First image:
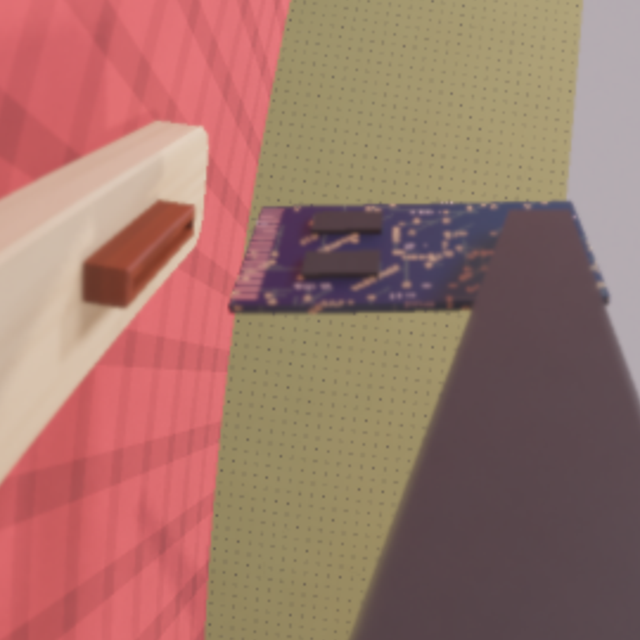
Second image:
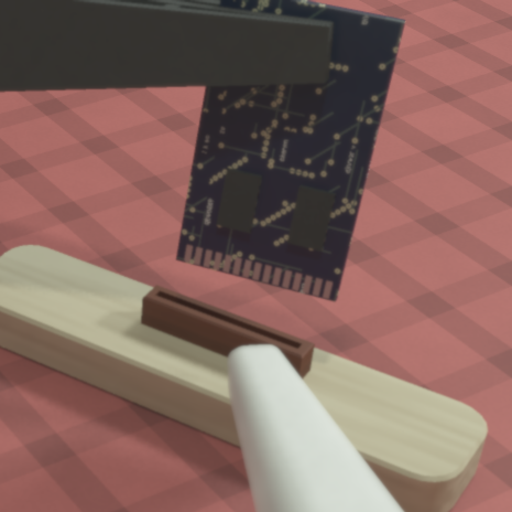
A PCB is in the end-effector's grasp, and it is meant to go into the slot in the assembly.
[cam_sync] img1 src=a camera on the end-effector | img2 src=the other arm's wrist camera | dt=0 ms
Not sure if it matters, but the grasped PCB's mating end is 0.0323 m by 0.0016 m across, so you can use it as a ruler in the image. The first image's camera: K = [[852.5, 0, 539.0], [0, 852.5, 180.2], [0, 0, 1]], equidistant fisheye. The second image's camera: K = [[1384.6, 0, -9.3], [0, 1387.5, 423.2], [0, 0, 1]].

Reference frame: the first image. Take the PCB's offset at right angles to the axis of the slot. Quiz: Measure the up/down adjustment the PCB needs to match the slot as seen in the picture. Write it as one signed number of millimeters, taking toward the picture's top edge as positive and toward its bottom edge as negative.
-1.3 mm
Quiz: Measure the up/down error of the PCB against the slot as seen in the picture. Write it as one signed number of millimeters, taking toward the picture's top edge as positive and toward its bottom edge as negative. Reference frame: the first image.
+1.3 mm
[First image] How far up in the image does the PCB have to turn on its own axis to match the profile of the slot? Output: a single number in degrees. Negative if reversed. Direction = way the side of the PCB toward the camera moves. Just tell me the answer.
12
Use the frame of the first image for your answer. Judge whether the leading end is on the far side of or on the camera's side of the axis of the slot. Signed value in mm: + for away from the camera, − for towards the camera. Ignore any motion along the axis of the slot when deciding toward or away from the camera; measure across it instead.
5.1
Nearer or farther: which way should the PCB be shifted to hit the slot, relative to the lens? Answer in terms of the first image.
Nearer
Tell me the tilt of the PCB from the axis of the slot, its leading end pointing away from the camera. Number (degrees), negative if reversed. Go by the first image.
2
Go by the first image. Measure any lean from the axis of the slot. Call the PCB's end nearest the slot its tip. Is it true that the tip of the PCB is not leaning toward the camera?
Yes
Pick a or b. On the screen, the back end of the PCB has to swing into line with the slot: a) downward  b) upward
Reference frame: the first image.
a
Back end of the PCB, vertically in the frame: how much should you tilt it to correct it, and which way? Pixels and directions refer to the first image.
9°, down
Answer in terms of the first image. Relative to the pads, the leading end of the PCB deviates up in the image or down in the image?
up
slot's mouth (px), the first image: (166, 251)
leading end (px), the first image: (246, 254)
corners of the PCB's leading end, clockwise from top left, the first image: (261, 206), (262, 214), (228, 314), (227, 304)
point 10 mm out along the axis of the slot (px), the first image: (228, 260)
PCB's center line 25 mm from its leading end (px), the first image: (404, 252)
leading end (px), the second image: (255, 279)
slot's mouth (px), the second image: (226, 318)
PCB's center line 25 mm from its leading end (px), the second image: (280, 159)
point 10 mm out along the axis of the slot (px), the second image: (231, 277)
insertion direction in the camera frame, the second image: [0.01, 0.77, 0.64]
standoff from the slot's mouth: 11.8 mm
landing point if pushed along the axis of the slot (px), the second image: (248, 328)
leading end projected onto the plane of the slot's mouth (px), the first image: (175, 244)
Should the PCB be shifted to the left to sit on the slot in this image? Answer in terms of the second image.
Yes
